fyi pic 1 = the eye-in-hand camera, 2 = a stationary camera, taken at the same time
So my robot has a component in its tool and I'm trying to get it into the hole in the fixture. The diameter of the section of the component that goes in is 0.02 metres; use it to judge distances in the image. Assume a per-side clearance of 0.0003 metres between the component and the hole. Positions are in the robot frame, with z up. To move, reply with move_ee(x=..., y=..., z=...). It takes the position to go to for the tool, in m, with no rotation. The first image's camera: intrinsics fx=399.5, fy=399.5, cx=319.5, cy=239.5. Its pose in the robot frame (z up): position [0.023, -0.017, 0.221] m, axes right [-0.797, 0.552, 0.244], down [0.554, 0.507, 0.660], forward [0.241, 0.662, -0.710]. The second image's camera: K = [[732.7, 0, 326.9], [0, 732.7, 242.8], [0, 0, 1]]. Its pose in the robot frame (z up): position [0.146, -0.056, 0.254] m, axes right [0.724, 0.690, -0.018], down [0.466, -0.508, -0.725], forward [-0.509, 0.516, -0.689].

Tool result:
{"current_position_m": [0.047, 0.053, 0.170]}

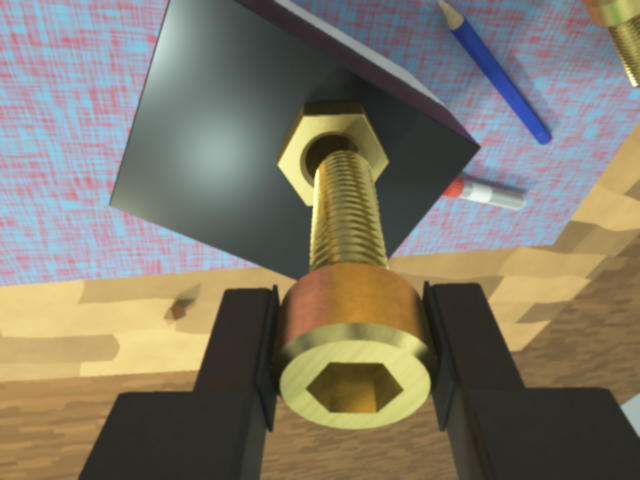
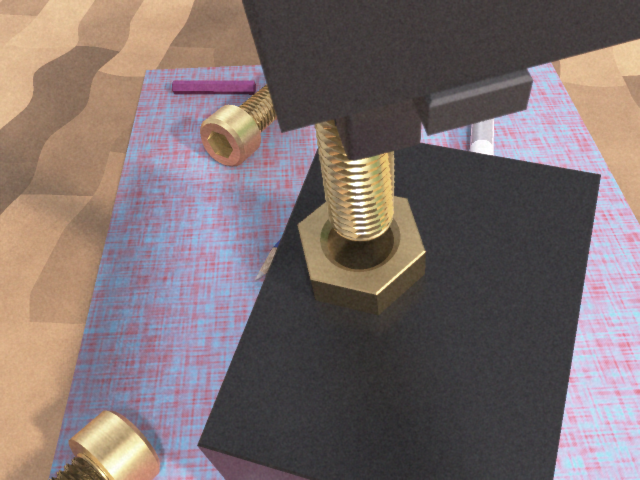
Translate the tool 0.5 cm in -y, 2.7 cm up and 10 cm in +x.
move_ee(x=0.147, y=0.048, z=0.197)

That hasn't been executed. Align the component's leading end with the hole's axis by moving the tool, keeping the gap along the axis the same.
move_ee(x=0.049, y=0.050, z=0.169)
